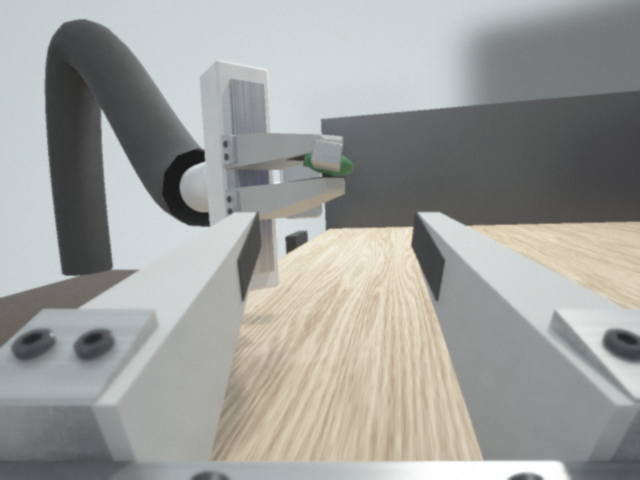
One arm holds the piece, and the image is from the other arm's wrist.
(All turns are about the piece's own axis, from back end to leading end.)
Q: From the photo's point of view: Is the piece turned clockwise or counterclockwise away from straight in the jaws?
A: clockwise
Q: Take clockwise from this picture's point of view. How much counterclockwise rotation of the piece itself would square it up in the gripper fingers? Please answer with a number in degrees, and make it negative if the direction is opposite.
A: 13
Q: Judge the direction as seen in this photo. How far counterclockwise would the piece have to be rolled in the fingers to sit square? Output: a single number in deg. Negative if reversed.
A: 13
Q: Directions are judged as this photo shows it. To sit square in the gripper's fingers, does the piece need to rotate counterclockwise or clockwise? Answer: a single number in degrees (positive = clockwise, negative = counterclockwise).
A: -13
